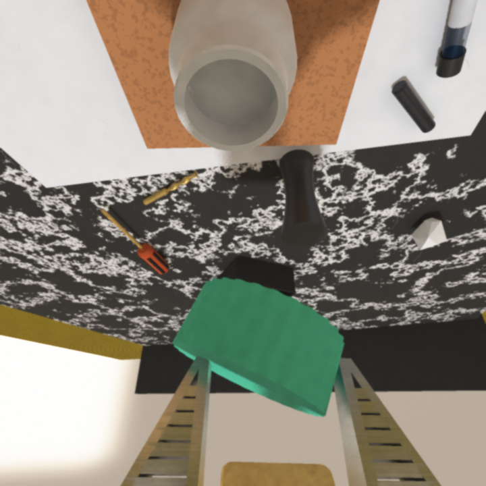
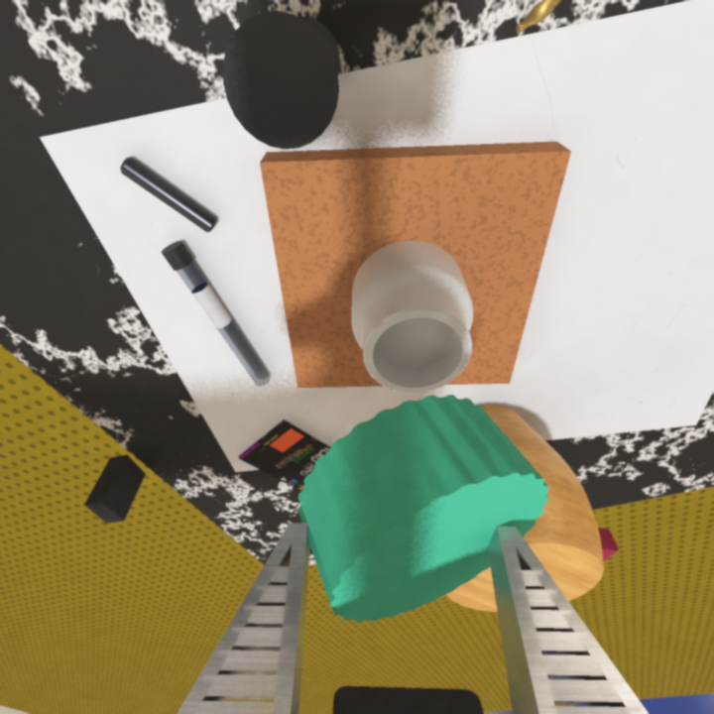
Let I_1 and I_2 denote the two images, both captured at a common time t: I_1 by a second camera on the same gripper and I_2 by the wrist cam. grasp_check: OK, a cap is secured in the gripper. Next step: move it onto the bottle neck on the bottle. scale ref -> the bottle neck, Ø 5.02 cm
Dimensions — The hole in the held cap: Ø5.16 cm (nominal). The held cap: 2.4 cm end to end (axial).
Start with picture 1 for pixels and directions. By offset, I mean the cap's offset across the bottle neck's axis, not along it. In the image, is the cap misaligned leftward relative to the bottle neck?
No
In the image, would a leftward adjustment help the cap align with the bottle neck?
Yes
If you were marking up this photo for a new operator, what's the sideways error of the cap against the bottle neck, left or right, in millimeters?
Right, 16 mm
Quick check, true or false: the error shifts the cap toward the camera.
False
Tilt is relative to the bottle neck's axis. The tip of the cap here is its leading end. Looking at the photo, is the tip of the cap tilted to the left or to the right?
To the right.
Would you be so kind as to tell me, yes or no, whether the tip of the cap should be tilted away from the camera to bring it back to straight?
No
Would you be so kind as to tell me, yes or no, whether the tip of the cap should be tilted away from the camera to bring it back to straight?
No
